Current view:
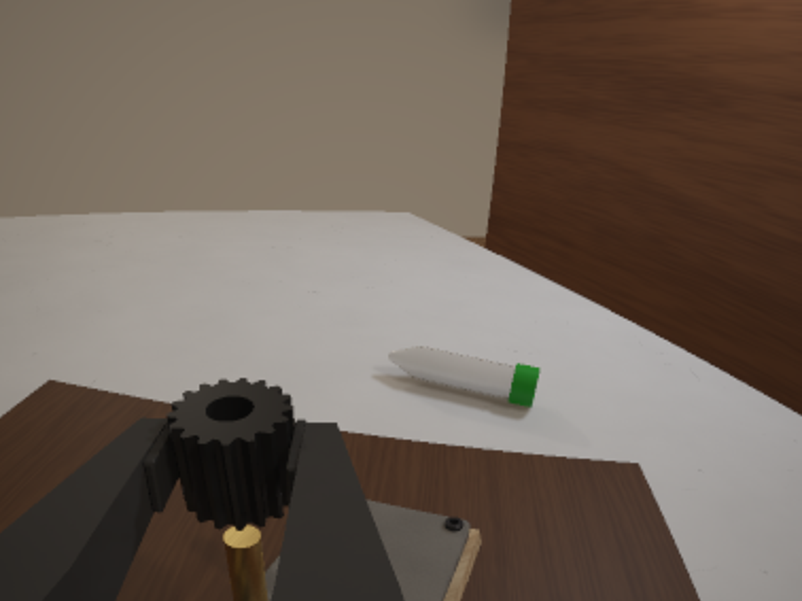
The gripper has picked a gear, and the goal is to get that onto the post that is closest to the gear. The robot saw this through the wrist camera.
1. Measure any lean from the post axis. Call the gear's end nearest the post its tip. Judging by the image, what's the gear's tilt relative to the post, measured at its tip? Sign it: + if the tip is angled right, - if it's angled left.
2°
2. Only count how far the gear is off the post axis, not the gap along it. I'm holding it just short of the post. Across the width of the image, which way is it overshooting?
To the right.
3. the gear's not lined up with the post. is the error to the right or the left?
to the right
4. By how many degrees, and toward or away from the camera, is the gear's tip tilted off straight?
5 degrees, away from the camera.
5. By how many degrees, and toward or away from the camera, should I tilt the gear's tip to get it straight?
5 degrees, toward the camera.
